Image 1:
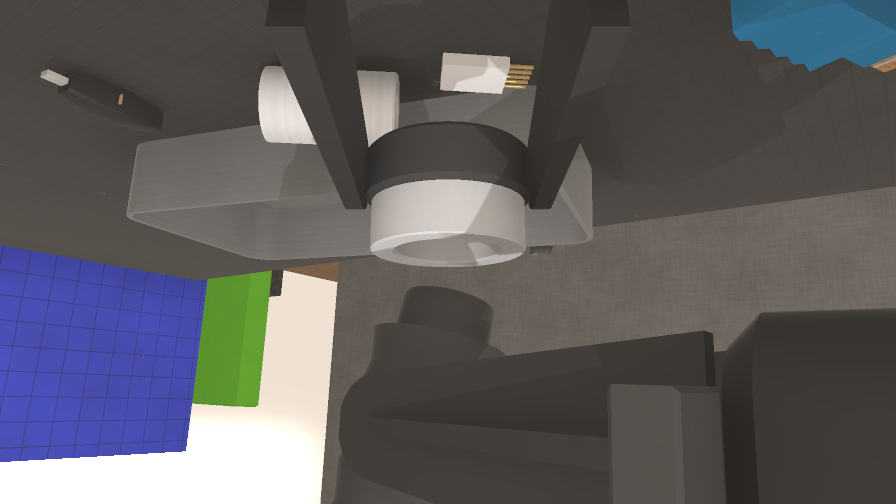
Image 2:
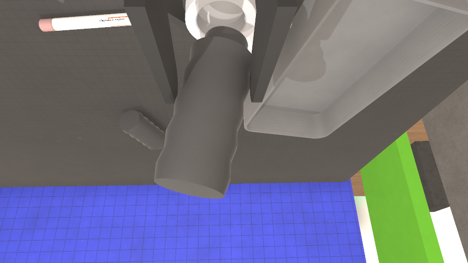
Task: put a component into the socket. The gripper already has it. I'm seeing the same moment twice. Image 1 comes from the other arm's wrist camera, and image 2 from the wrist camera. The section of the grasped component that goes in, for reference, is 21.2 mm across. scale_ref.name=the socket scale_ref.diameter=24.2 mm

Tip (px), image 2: [226, 40]
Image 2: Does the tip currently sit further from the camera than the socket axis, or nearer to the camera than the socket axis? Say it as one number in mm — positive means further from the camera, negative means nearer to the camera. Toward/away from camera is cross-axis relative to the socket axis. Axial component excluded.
1
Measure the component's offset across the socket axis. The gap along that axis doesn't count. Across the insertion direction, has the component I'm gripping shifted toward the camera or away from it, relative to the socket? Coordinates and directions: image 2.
It has shifted away from the camera.
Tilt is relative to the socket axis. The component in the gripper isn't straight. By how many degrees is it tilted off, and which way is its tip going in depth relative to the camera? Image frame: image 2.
5°, tip toward the camera
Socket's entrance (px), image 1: [447, 252]
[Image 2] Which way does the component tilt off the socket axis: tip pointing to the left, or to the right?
Right
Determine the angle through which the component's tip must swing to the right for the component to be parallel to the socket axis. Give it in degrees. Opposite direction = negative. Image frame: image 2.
-14
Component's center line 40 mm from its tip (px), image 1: [407, 484]
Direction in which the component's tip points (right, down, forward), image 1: [0.22, -0.91, 0.35]
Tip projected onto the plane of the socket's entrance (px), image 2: [225, 23]
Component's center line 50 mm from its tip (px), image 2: [202, 135]
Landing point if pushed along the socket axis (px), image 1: [449, 254]
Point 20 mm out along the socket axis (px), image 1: [447, 340]
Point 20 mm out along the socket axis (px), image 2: [222, 53]
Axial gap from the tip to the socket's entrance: 11 mm
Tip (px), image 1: [449, 301]
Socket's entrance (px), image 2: [221, 22]
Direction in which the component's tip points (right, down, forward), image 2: [0.19, -0.91, 0.37]
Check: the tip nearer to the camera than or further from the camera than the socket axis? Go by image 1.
Further
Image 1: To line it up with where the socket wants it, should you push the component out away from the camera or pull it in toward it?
Pull in
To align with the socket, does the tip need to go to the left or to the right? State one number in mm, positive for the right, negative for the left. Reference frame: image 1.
0
